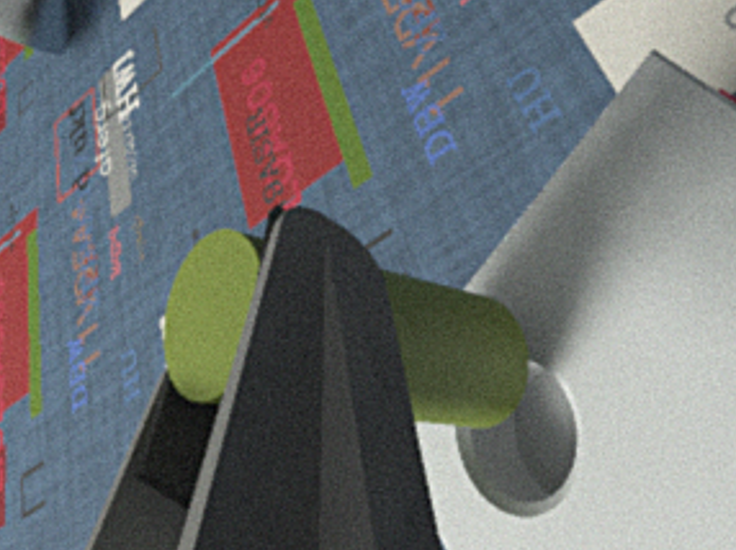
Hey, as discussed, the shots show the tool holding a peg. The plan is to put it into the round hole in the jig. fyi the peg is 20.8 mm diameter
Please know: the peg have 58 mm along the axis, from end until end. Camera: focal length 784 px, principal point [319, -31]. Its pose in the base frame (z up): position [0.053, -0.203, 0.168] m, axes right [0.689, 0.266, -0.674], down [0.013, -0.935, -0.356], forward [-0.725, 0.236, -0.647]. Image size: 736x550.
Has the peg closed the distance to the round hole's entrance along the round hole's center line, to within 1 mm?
no
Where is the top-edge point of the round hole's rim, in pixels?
[515, 358]
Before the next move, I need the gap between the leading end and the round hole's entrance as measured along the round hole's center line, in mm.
5.4
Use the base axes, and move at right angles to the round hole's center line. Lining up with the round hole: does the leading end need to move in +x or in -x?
+x
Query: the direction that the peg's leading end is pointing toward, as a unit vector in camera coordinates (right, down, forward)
[0.71, 0.40, 0.58]
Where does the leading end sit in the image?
[476, 358]
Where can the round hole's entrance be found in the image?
[514, 427]
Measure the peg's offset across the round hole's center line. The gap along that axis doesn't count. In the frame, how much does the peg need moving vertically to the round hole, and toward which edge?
9.5 mm, toward the bottom edge
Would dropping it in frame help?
Yes
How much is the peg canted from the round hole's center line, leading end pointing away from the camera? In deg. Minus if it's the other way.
0.1
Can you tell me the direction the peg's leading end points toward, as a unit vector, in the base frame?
[0.08, -0.04, -1.00]
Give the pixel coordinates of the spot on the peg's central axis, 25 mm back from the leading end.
[380, 341]
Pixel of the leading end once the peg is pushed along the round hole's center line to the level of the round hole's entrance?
[495, 362]
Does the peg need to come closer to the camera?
Yes.
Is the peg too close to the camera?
No.
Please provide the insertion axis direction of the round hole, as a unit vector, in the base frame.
[0.08, -0.04, -1.00]
